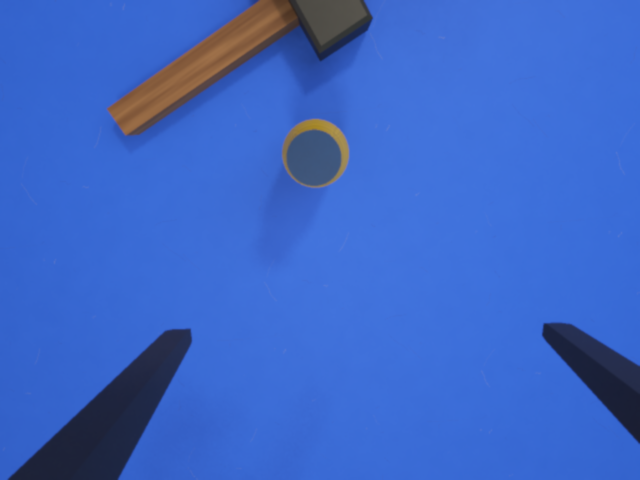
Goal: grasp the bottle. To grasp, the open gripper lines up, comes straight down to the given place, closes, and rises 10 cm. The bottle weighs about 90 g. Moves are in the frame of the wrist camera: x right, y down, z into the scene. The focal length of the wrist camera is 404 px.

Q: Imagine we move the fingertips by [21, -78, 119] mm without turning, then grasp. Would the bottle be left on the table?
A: Yes
